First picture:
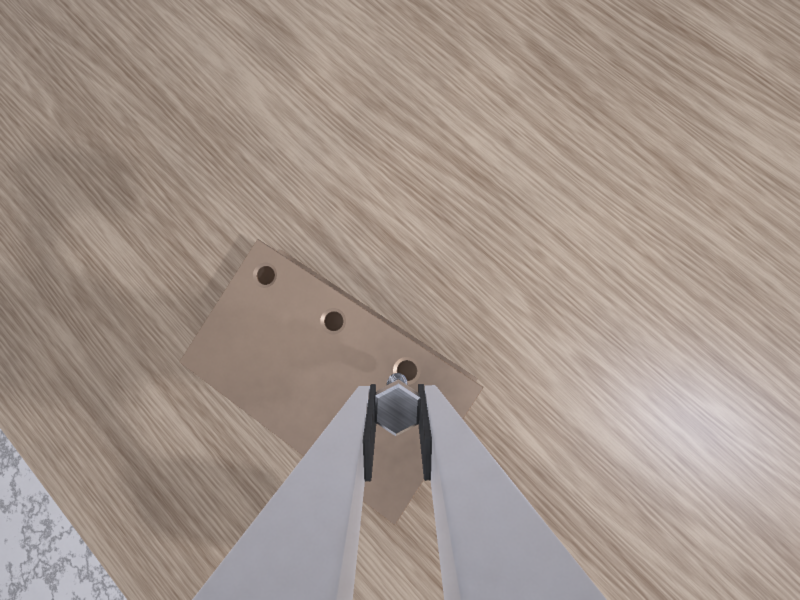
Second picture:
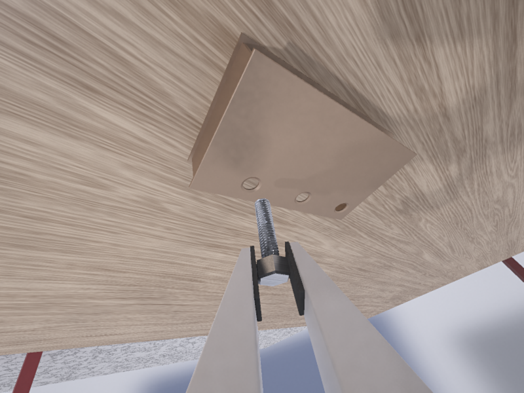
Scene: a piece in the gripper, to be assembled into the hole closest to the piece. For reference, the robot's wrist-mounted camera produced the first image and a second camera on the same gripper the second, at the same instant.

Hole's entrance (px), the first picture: [406, 370]
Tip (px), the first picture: [397, 382]
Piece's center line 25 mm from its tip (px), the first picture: [397, 394]
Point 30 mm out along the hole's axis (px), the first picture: [400, 379]
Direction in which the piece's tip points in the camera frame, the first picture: [-0.01, 0.06, 1.00]
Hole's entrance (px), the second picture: [251, 185]
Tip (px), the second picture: [262, 203]
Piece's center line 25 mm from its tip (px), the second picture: [267, 236]
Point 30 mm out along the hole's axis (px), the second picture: [261, 218]
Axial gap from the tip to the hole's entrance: 20.6 mm
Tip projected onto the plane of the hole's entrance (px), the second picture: [254, 181]
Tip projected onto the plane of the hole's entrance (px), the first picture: [401, 376]

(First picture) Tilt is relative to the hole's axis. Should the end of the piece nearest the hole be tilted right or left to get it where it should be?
right

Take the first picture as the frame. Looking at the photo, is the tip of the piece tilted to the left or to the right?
To the left.

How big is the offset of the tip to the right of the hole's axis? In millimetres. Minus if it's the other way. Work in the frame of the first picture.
-2.7

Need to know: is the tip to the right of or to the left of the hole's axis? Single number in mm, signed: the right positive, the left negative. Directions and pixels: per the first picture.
-2.7

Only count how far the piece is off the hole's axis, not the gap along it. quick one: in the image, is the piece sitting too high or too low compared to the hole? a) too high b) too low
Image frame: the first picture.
b

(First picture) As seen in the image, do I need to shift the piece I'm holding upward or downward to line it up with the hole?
upward

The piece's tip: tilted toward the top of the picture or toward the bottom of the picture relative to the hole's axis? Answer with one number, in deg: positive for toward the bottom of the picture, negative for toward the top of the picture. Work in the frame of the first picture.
-1

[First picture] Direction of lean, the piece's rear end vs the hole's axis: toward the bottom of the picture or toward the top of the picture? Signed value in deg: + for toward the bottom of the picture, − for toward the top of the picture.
1
